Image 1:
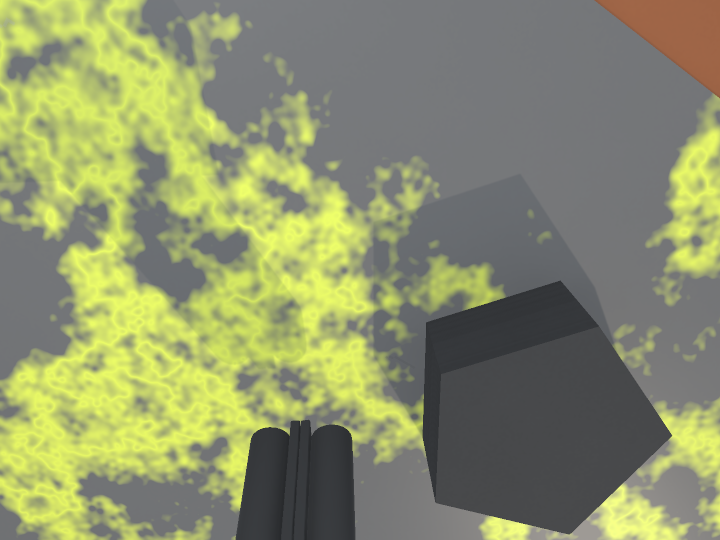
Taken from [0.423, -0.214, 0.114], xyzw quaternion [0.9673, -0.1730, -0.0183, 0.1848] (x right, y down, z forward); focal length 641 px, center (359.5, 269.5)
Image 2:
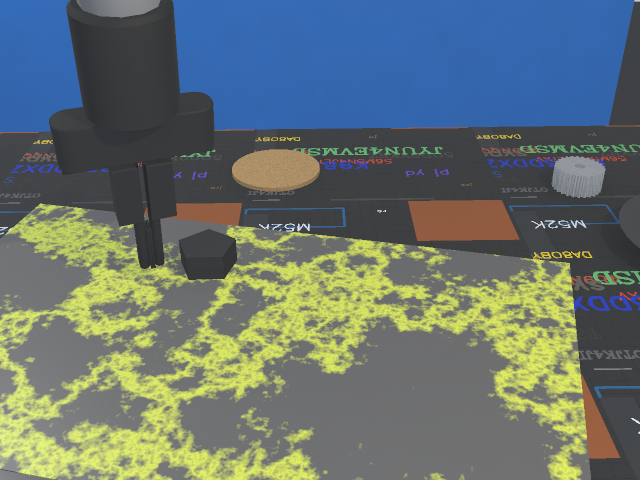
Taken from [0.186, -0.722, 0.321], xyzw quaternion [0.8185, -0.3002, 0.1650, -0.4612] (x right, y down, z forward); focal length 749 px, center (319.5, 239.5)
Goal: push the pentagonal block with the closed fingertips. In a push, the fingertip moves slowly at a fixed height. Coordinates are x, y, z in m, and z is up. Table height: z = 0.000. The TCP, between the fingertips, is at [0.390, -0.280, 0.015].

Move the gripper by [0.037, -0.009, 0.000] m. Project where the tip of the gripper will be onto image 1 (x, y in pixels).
[508, 423]

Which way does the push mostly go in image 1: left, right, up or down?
right

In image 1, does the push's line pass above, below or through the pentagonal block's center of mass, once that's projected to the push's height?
Through it

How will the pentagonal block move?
It slides along with almost no turn.
